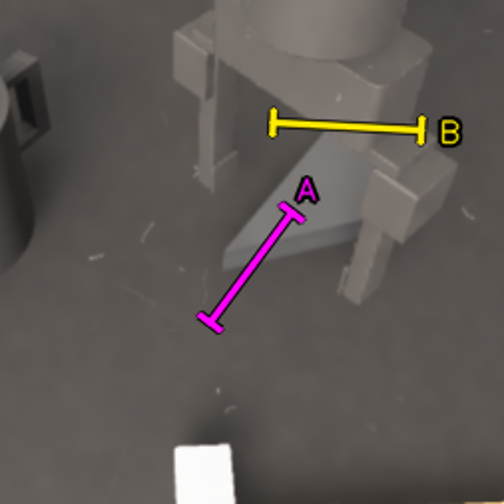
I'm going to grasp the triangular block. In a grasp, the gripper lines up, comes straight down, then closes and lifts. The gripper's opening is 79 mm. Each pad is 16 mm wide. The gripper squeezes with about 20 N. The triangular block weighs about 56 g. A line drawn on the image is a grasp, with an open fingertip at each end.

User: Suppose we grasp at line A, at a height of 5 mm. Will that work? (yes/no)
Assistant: no
